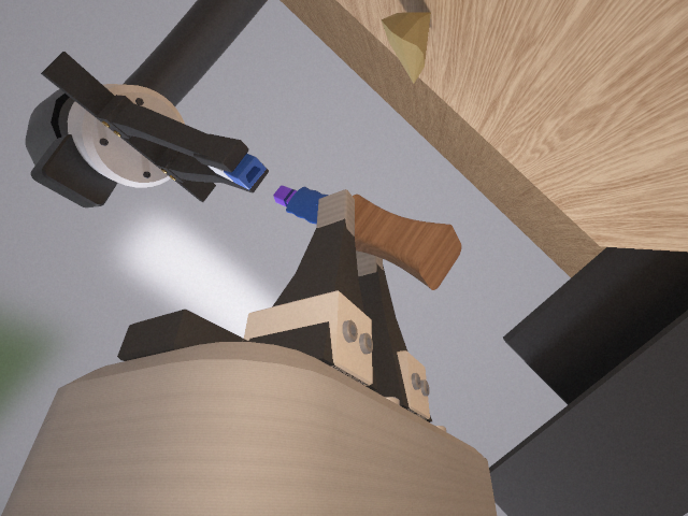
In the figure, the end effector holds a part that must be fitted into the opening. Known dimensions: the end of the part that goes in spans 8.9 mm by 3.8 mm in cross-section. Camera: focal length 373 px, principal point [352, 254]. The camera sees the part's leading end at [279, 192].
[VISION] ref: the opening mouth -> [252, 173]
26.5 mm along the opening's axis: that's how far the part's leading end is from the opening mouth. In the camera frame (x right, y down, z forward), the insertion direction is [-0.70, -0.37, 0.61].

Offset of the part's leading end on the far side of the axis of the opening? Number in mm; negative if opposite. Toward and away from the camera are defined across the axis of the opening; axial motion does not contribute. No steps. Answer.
-0.9
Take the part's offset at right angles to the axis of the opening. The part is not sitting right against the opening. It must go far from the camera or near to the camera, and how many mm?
Far from the camera, by 0.9 mm.
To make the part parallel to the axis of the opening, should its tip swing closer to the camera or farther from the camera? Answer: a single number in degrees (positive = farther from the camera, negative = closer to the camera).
-4
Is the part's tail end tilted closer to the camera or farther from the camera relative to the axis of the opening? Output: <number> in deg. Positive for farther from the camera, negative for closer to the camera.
-4
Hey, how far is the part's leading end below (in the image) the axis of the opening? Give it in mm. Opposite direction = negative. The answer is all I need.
2.9
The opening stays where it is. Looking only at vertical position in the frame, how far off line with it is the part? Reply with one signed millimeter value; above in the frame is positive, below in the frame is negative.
-2.9 mm
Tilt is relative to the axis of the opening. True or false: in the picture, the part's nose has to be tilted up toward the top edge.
True
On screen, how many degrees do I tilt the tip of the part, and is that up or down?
2°, up
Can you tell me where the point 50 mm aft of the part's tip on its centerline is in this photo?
[353, 222]
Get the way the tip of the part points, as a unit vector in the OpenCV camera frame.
[-0.67, -0.33, 0.66]
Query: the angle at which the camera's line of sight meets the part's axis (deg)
35 degrees
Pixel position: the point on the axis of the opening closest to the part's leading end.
[283, 187]
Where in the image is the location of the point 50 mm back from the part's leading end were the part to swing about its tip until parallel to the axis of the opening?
[357, 229]
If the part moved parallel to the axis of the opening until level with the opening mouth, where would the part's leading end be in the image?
[248, 178]
